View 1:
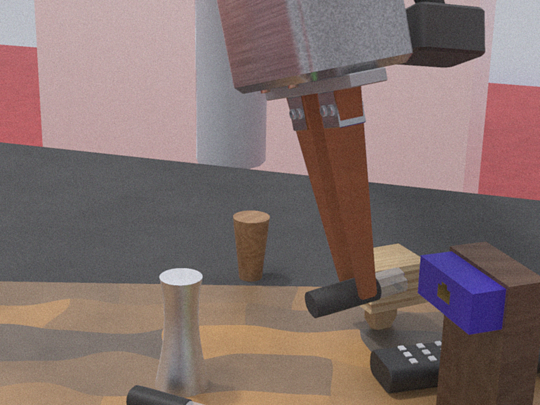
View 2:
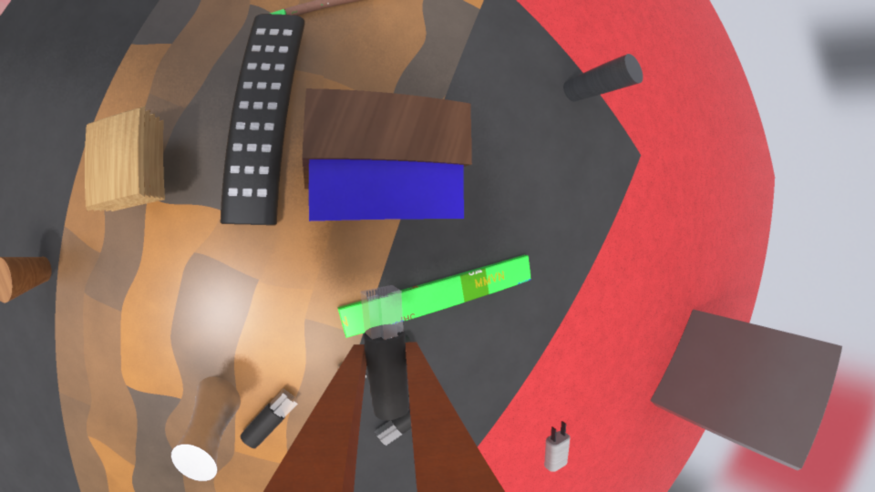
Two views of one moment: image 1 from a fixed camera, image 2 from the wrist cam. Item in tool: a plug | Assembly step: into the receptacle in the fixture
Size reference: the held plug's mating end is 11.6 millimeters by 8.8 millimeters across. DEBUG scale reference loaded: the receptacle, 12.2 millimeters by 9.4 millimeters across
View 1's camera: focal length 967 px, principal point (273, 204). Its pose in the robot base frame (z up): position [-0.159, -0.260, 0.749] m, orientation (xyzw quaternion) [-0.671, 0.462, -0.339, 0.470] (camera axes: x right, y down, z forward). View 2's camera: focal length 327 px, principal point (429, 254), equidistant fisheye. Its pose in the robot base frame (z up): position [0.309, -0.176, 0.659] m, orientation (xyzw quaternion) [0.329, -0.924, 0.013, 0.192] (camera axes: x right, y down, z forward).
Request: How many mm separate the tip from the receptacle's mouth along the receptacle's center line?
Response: 23 mm
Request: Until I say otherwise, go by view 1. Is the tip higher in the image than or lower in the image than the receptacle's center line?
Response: higher
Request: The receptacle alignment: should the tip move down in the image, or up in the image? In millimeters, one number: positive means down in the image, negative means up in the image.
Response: 10
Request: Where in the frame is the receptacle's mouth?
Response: (443, 294)
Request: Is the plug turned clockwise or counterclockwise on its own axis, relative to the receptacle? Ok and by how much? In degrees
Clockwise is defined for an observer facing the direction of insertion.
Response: clockwise, 10°
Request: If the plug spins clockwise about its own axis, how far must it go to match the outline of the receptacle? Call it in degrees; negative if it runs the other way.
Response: -10
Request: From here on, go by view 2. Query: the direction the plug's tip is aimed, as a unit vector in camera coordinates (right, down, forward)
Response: [-0.02, -0.97, -0.24]
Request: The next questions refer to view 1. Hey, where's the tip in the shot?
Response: (401, 278)
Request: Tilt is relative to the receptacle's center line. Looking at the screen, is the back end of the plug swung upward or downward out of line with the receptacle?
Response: downward
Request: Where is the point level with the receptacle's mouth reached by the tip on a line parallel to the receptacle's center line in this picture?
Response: (441, 273)
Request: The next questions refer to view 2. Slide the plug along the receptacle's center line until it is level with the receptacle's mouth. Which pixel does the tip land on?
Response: (379, 219)
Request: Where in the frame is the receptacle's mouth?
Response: (382, 219)
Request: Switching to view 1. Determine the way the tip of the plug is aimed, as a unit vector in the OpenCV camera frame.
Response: [0.91, -0.22, 0.35]
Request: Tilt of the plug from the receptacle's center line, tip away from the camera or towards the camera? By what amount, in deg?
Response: 0°
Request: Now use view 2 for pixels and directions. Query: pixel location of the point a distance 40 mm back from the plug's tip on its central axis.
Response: (389, 390)
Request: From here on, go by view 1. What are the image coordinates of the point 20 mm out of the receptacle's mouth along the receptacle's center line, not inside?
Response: (408, 299)
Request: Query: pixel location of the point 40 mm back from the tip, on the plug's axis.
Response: (329, 299)
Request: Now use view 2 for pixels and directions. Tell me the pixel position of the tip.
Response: (380, 290)
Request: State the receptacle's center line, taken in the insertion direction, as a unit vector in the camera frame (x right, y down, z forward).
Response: [0.00, -0.99, -0.11]
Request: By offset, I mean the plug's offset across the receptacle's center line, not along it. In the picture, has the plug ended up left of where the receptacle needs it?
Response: Yes
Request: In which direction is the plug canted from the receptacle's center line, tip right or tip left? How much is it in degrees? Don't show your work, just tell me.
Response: left, 2°
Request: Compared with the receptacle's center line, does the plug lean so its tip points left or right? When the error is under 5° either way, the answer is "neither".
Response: neither
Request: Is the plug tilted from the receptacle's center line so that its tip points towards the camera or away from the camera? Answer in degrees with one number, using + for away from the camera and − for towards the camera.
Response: -7
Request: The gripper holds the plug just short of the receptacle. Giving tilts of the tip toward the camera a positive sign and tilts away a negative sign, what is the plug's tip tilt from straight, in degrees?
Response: +7°
